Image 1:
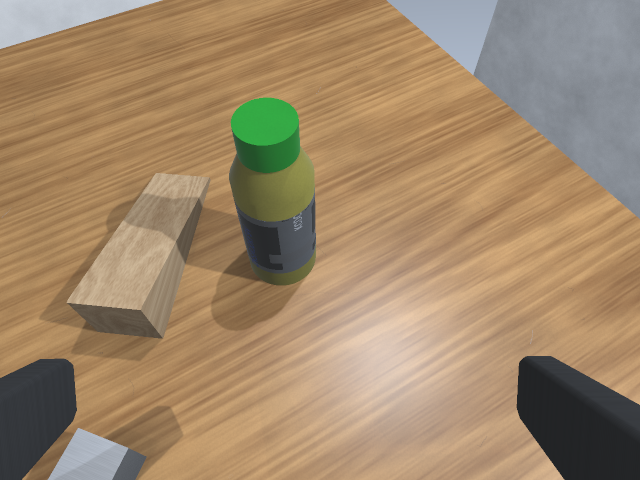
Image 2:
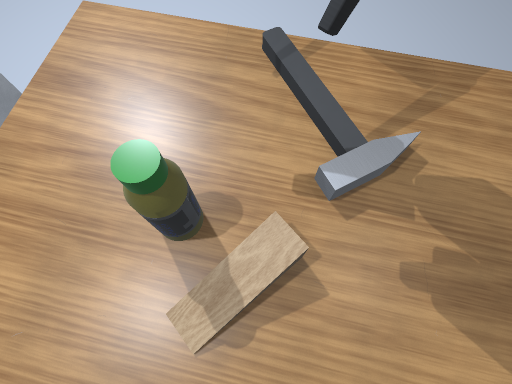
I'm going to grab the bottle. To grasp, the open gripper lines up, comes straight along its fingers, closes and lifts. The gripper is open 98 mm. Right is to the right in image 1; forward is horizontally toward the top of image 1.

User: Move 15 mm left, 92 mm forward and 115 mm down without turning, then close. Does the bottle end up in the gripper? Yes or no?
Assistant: No

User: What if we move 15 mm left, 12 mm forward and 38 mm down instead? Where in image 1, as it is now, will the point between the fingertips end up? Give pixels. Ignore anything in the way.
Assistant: [255, 379]

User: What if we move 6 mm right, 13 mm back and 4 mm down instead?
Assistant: [322, 451]
